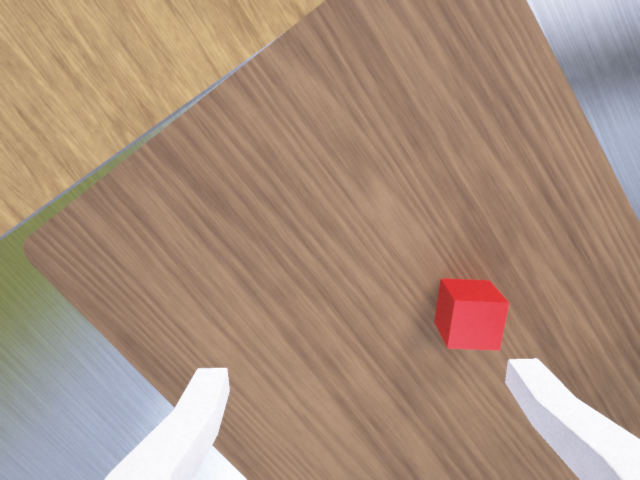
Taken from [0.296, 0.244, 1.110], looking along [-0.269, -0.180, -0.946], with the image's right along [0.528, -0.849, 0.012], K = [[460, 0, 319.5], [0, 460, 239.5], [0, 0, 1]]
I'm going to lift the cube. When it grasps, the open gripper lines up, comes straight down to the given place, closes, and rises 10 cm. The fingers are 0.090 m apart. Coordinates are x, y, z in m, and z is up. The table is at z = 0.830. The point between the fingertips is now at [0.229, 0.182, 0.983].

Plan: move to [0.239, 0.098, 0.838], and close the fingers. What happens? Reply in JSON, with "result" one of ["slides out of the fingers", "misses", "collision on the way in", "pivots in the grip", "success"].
{"result": "success"}

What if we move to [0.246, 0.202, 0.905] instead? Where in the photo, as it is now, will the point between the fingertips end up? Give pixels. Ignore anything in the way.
[334, 230]

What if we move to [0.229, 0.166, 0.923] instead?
[382, 311]

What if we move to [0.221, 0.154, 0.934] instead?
[399, 349]

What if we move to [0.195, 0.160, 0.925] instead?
[353, 374]
